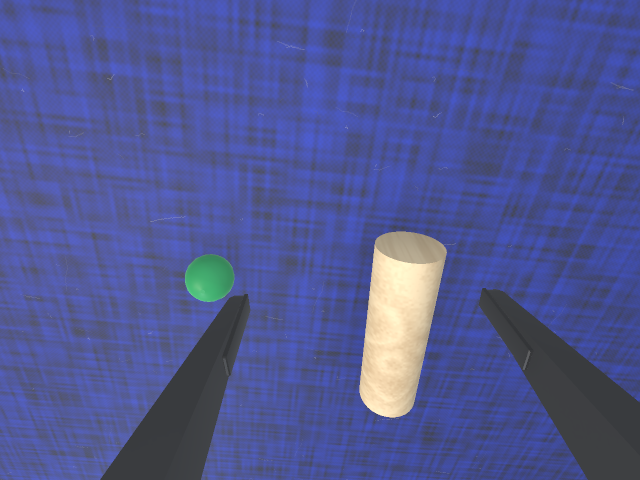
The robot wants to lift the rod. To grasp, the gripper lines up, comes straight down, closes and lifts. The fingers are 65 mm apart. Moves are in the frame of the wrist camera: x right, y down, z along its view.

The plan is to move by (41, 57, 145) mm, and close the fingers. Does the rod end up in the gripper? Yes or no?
Yes

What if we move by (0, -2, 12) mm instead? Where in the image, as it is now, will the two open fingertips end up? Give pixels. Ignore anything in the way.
(257, 289) and (461, 284)

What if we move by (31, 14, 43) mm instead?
(345, 315) and (503, 312)

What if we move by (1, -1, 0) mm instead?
(253, 298) and (484, 293)

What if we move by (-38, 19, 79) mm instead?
(208, 310) and (333, 307)
